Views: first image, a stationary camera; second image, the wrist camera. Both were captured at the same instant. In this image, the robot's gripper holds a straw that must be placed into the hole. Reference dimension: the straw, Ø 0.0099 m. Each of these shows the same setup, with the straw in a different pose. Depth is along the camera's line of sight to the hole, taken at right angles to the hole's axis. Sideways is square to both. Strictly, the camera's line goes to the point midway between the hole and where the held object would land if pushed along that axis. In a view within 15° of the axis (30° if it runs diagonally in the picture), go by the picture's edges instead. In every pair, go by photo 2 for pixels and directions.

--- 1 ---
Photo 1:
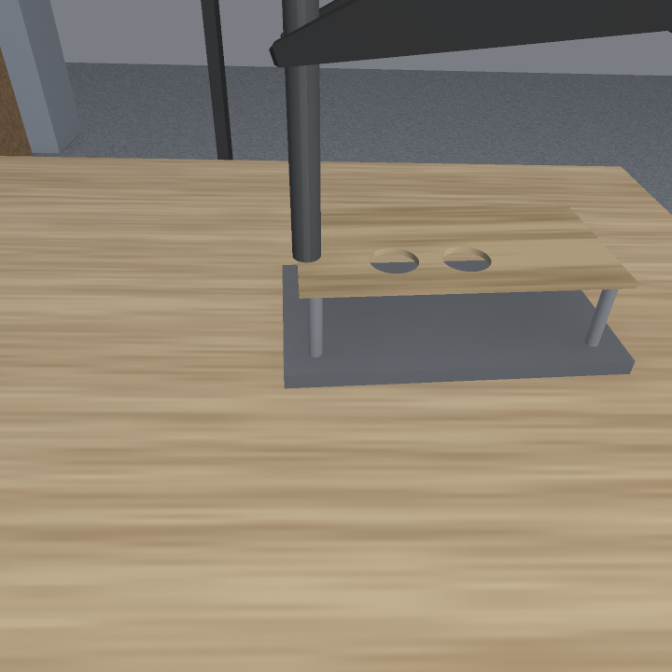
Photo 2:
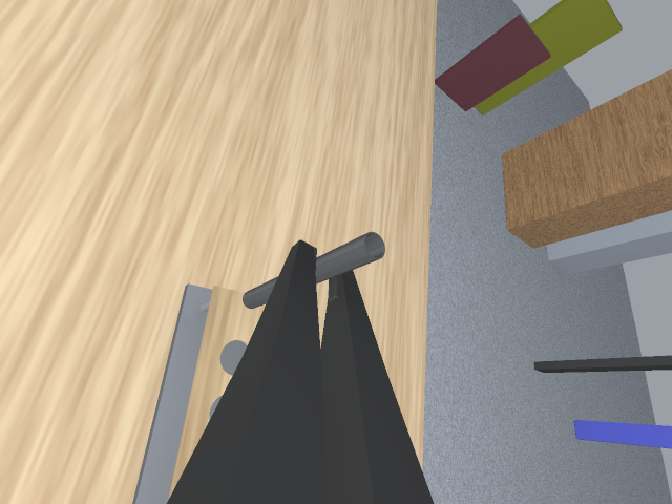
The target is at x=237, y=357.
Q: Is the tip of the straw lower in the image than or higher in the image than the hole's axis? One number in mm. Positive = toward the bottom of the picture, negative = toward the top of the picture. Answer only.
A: -27.2
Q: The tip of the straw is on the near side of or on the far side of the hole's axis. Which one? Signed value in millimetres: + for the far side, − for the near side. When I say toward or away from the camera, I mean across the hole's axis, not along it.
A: 14.1
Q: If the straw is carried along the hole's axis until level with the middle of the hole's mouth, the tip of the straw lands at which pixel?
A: x=249, y=300

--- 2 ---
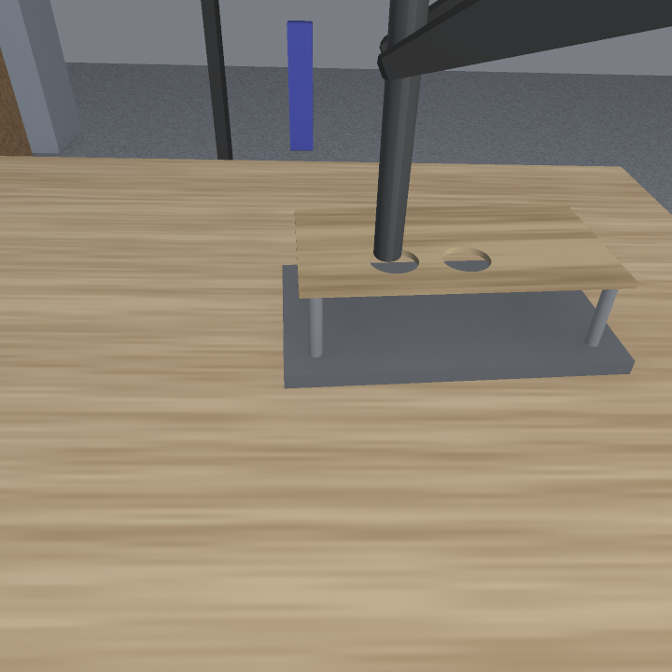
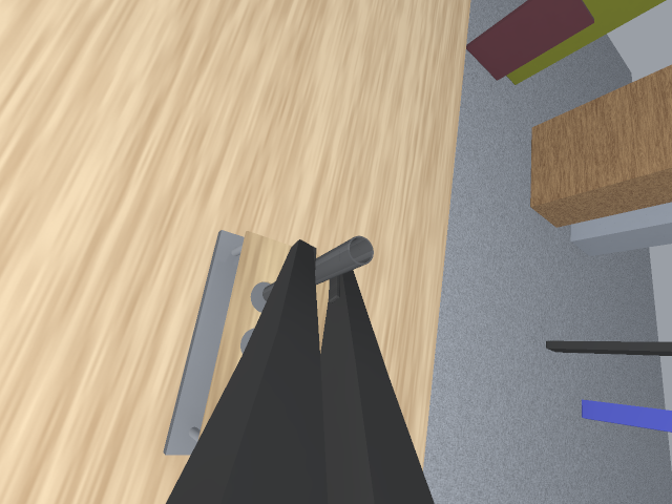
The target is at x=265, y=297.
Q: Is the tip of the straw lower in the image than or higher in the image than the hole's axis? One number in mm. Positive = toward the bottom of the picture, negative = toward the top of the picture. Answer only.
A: -1.1
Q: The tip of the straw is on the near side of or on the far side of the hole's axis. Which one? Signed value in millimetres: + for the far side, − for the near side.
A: 2.8
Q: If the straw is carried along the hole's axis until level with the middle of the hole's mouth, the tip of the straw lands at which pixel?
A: x=269, y=294

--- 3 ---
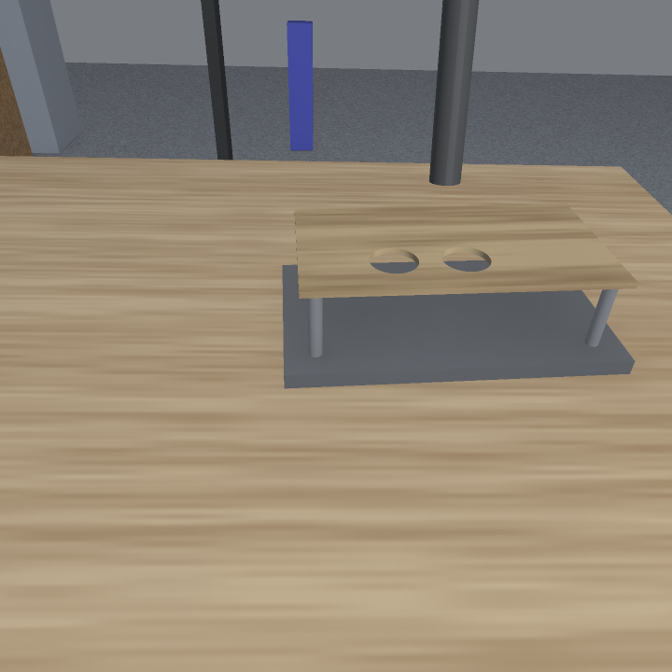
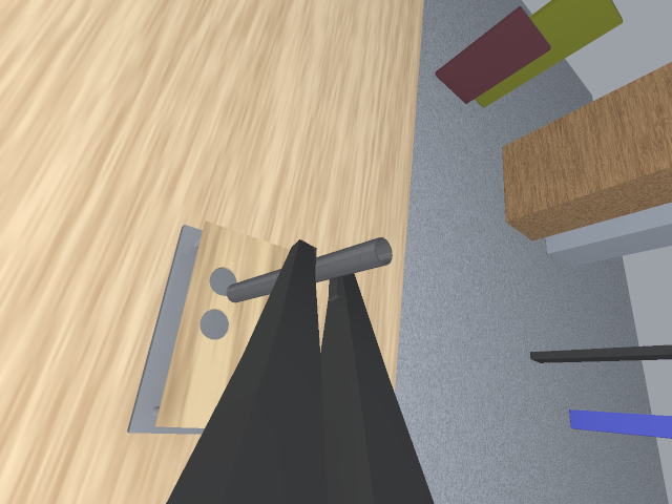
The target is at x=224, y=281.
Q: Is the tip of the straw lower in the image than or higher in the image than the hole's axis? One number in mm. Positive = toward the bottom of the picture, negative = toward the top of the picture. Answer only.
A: 8.6
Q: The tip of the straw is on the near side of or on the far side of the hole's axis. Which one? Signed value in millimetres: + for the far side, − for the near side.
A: -10.9
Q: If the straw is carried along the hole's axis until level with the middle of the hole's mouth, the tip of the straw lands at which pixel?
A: x=214, y=302

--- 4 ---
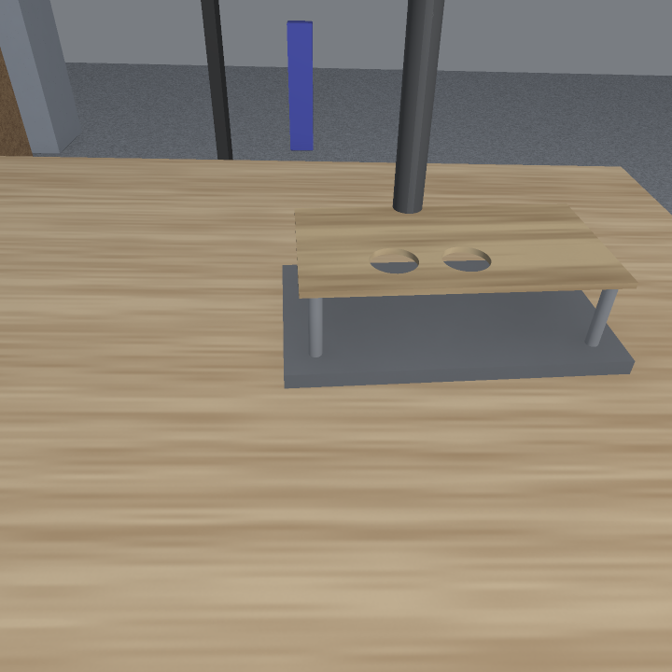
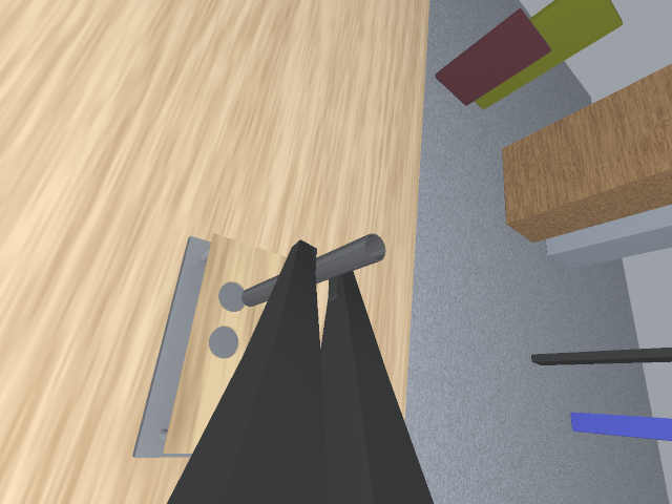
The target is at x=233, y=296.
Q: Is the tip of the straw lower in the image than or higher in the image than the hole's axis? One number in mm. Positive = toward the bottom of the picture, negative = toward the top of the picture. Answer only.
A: 4.0
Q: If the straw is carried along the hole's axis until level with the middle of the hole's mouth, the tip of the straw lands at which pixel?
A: x=236, y=303

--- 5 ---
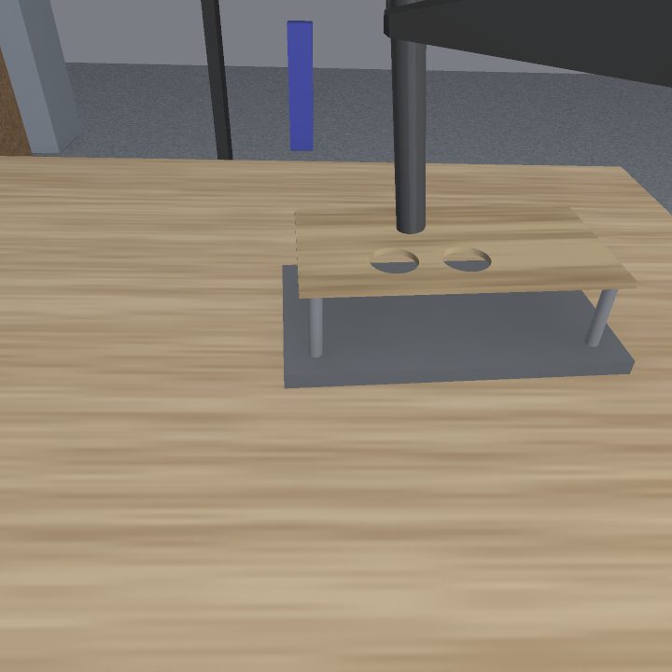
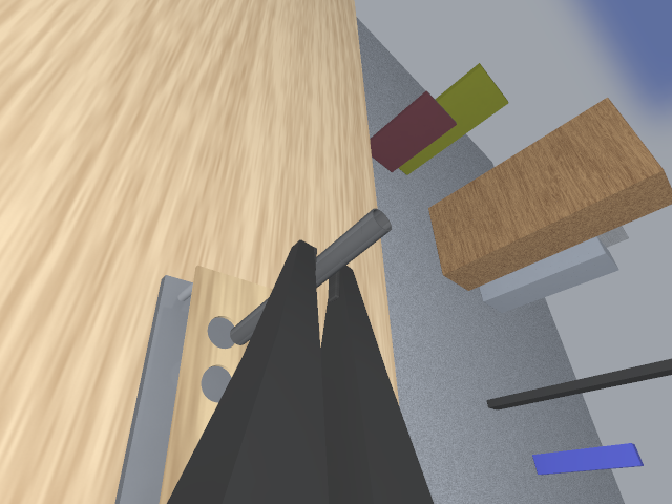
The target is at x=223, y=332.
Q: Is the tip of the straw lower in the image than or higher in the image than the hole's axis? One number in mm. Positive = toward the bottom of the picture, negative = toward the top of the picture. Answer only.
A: 5.7
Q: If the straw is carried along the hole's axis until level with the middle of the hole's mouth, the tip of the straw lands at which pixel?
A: x=227, y=342
